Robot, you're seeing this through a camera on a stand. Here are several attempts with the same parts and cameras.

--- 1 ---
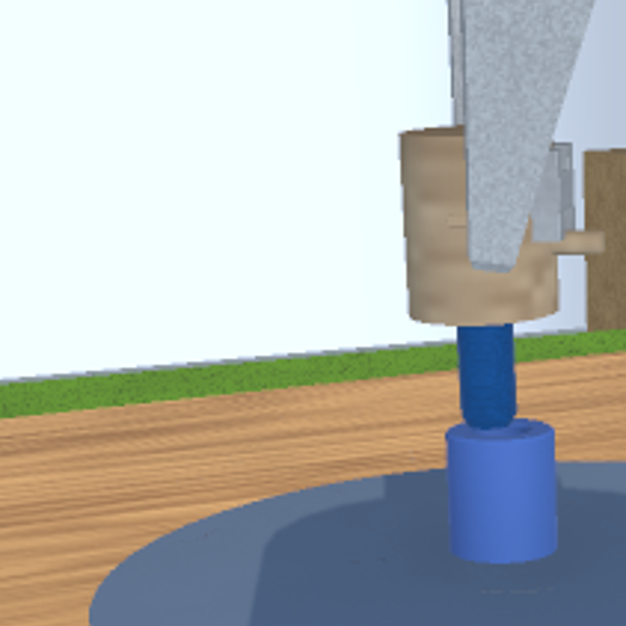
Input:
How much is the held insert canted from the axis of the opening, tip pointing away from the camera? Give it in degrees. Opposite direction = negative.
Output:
2

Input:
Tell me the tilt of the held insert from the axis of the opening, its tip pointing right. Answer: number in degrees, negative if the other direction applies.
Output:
1

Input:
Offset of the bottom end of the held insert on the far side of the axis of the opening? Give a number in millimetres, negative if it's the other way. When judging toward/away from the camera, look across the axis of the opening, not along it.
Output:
0.0

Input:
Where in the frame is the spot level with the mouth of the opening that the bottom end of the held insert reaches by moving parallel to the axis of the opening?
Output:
[489, 429]

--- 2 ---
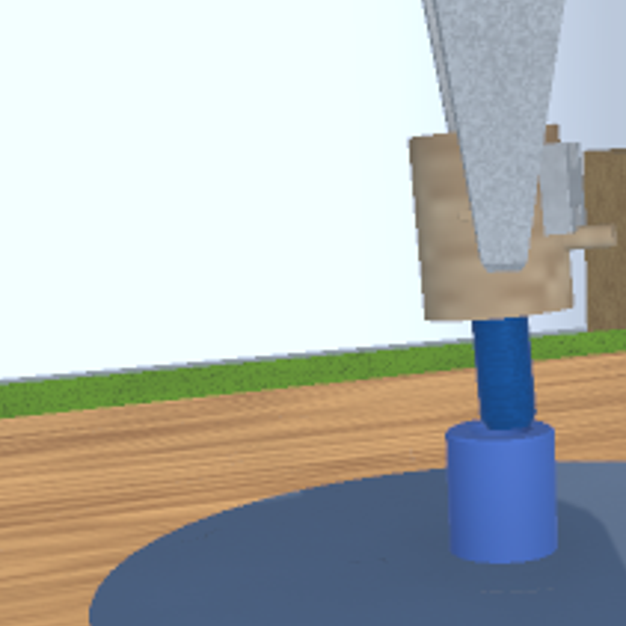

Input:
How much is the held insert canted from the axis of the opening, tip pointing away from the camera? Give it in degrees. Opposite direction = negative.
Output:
-4

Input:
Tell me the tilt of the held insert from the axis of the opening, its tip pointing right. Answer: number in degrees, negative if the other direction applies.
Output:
3

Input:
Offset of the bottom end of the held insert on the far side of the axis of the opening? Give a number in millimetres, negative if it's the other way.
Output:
-0.5

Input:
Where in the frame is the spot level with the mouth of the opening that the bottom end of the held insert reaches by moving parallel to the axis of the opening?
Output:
[509, 429]

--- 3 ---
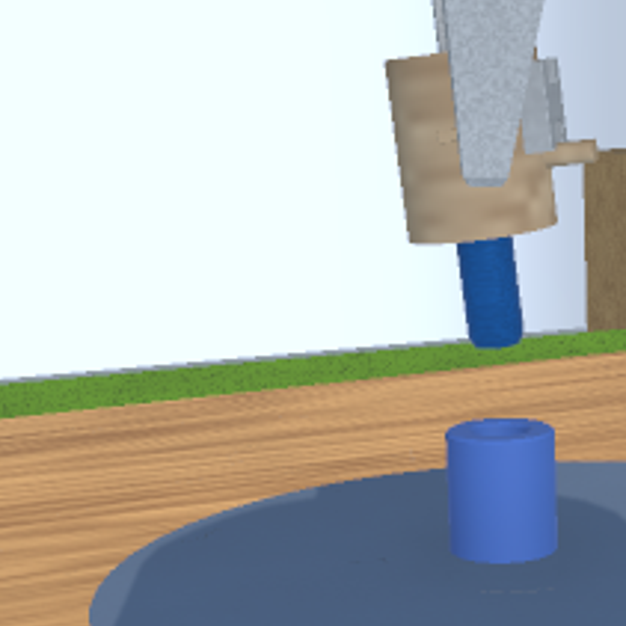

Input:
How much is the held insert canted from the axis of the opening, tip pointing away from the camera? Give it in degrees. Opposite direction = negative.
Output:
0

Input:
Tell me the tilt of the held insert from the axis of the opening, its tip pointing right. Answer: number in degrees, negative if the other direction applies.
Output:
6

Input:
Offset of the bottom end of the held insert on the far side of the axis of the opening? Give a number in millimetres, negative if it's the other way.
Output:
1.9

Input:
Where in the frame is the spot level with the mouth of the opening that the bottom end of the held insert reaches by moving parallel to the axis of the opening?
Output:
[500, 425]

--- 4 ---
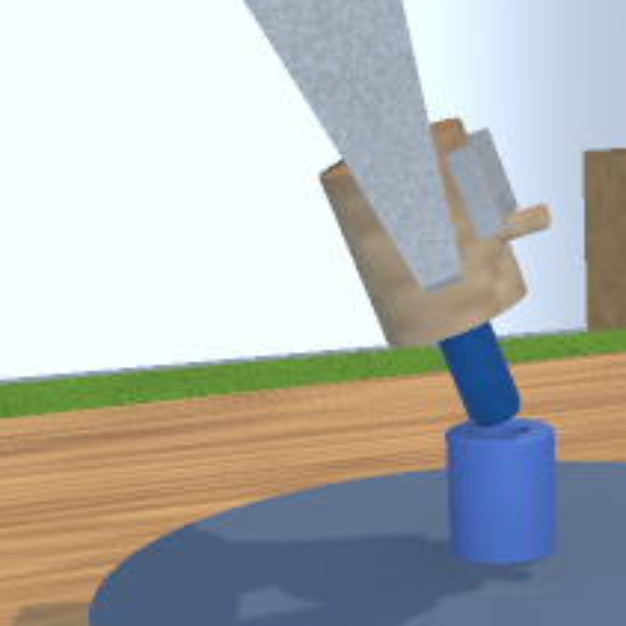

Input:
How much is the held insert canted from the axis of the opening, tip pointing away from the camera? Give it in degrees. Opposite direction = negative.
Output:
6

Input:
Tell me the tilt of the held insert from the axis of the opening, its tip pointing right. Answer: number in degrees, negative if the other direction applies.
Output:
19

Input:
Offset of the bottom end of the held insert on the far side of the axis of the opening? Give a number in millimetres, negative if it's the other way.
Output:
1.6

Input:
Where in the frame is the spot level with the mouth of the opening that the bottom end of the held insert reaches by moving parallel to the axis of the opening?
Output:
[498, 426]

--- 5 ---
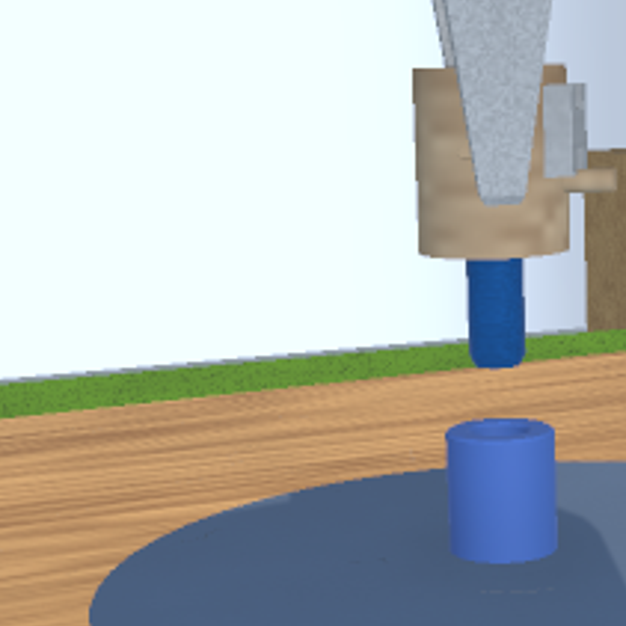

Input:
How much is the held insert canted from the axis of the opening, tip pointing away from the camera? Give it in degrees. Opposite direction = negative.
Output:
0

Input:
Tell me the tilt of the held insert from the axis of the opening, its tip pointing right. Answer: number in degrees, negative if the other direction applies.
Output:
0

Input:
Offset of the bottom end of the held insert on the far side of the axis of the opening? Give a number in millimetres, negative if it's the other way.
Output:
0.0

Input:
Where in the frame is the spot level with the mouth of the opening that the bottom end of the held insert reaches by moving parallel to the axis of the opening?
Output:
[499, 428]

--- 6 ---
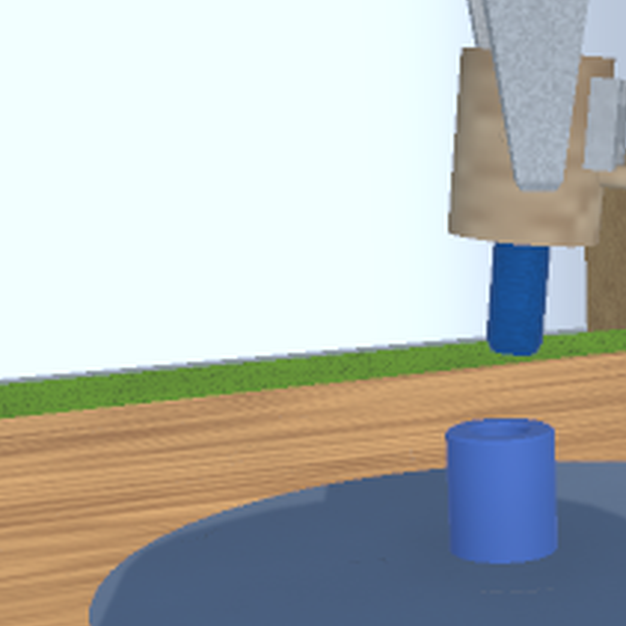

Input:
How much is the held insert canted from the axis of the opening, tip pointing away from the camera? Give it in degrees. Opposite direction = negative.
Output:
-1

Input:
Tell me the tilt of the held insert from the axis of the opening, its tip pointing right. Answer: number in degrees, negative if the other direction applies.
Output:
-6

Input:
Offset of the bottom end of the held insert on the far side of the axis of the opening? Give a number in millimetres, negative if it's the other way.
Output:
0.0

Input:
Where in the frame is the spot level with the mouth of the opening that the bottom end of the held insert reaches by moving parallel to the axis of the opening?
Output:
[515, 428]

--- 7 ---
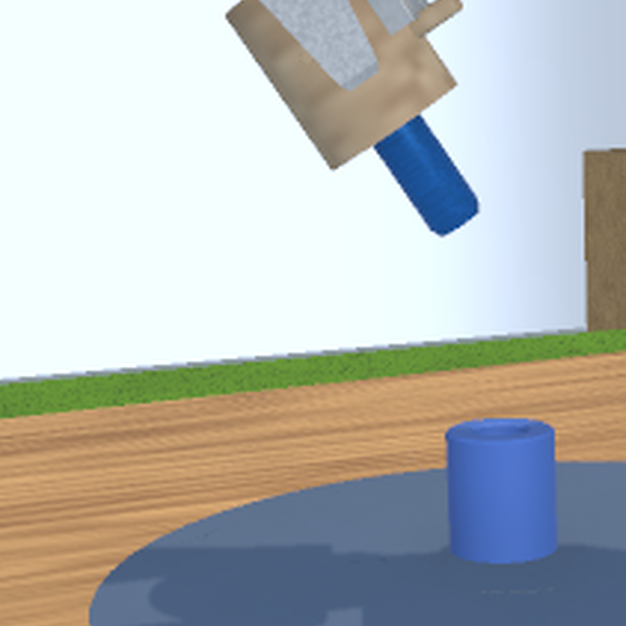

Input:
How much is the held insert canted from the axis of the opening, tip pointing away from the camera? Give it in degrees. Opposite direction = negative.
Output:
2

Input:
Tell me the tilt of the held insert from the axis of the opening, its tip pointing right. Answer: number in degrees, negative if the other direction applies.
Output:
32

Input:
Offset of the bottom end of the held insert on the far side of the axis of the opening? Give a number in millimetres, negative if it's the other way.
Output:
-0.1

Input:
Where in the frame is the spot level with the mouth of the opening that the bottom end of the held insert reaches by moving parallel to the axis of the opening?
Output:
[467, 430]

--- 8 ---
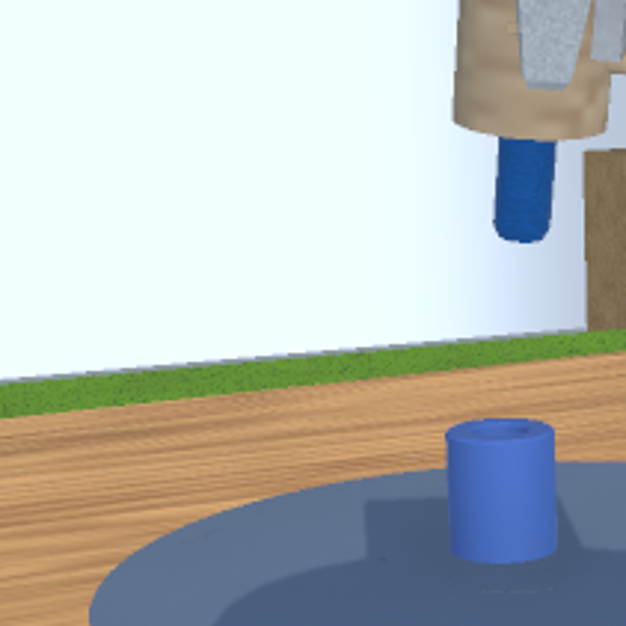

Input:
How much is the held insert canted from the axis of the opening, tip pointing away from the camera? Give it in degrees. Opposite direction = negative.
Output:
10

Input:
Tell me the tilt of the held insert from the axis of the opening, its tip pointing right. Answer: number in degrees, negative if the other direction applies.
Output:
-6

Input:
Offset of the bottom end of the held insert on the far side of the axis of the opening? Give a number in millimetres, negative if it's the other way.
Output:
0.4

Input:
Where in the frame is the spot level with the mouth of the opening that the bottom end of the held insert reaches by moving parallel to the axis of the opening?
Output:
[526, 427]
